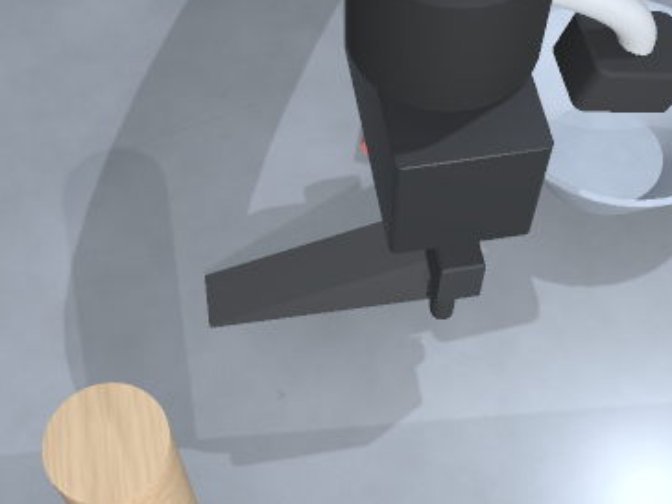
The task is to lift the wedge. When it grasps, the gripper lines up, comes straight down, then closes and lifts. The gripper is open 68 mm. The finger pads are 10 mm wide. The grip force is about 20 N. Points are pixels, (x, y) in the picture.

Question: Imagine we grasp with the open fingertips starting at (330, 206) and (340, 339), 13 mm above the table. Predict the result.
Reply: It's held firmly, and lifts cleanly.
